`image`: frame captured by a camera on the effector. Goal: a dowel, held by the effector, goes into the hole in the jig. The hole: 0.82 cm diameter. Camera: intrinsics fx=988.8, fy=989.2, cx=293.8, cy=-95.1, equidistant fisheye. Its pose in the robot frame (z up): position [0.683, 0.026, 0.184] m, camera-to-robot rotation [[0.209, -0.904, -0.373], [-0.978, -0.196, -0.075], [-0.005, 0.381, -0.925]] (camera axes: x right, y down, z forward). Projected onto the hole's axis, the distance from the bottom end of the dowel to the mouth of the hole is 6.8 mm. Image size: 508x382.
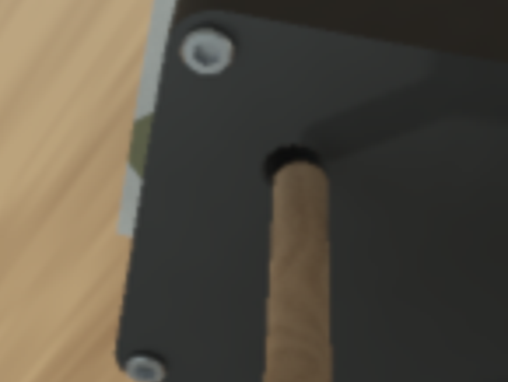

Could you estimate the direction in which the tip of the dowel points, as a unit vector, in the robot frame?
[0.05, 0.00, -1.00]
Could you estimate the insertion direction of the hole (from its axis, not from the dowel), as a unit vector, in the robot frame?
[0.00, 0.00, -1.00]
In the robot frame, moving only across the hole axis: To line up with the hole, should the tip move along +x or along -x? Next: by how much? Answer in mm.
-x, 3 mm
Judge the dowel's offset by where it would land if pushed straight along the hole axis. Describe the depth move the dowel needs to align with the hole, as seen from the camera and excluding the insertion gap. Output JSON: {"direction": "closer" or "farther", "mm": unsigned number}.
{"direction": "farther", "mm": 3}
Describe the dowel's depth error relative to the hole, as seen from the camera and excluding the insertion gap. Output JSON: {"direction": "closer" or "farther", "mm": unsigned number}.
{"direction": "closer", "mm": 3}
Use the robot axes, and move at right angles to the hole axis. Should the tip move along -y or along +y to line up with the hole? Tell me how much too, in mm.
0 mm
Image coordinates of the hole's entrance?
(293, 170)
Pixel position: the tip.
(300, 183)
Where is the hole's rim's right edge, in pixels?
(323, 170)
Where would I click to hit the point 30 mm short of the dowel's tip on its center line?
(298, 360)
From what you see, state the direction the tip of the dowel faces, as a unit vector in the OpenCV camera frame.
[0.01, -0.42, 0.91]
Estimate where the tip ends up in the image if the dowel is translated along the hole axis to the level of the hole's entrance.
(300, 152)
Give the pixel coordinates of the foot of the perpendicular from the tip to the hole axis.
(293, 200)
